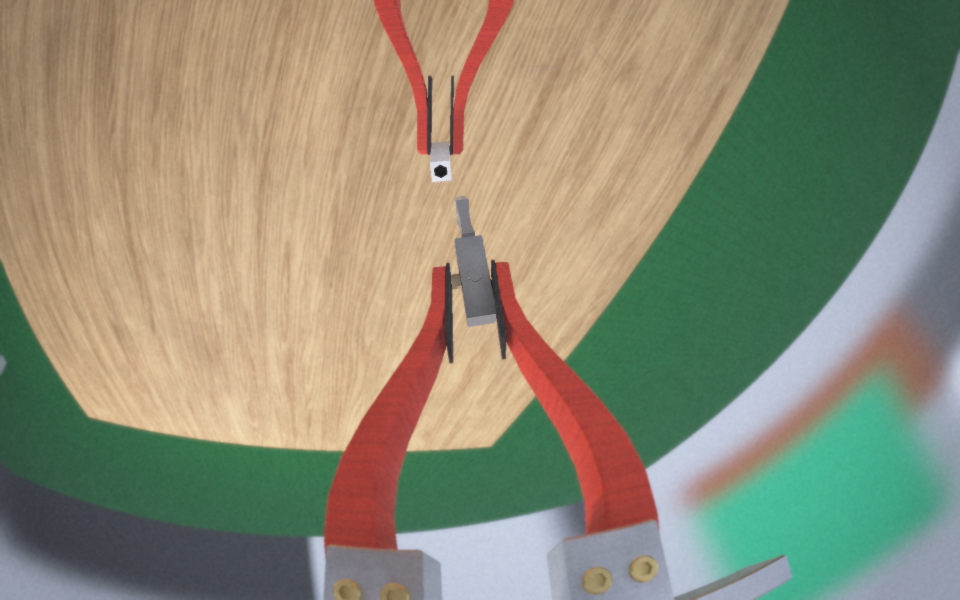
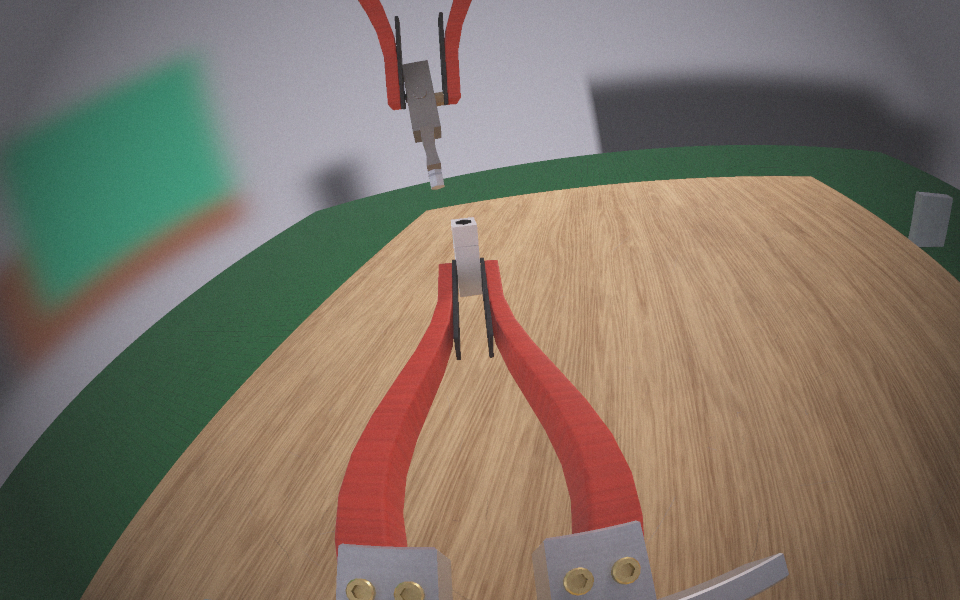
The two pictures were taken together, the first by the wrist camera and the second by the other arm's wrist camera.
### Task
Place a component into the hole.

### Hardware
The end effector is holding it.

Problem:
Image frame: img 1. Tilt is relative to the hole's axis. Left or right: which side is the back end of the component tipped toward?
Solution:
Right
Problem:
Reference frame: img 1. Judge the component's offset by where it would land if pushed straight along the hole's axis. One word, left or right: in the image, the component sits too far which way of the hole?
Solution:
right
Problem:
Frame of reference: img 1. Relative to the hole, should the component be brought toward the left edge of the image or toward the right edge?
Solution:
It should be brought toward the left edge.
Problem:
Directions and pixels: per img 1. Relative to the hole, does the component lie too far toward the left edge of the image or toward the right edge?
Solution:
It lies too far toward the right edge.
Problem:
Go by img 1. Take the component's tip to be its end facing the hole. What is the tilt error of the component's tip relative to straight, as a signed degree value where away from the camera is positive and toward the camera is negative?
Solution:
-27°
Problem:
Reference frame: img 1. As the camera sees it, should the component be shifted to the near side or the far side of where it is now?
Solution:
the near side
